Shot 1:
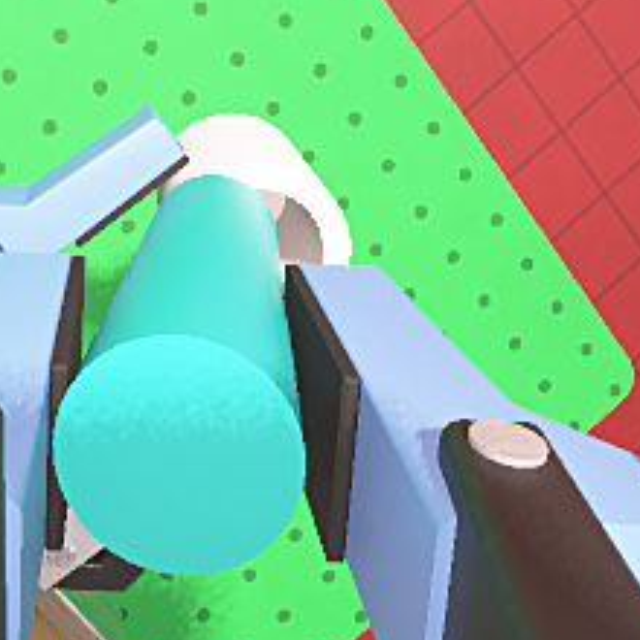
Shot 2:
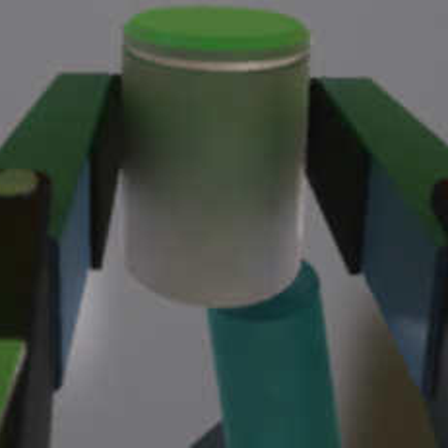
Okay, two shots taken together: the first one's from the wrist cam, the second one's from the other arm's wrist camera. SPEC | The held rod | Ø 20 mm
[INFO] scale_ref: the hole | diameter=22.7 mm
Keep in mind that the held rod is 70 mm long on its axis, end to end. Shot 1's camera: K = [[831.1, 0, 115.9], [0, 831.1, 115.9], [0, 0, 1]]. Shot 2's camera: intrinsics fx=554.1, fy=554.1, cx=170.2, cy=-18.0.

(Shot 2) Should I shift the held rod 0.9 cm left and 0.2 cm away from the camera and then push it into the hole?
No. Swing the held rod's back end 9.6° left, pivoting on its tip. Then make that move, and guide it straight in.
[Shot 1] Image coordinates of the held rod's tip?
[213, 234]
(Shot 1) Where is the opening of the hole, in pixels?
[256, 253]
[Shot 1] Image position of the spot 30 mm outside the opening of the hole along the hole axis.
[288, 336]
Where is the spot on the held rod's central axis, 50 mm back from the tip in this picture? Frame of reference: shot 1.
[193, 355]
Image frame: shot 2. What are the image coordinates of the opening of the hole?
[209, 245]
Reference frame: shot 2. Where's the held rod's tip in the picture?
[260, 282]
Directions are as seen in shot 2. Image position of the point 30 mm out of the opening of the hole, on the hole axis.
[205, 400]
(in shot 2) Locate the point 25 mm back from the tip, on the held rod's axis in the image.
[279, 418]
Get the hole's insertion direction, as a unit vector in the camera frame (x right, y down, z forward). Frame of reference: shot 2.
[0.02, -0.99, -0.11]
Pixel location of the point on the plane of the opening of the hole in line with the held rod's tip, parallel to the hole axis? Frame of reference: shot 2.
[261, 257]
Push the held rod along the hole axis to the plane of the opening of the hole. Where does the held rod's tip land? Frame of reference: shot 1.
[210, 225]
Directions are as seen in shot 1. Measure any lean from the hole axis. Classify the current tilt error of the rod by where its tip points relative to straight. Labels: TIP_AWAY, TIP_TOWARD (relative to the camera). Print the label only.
TIP_AWAY
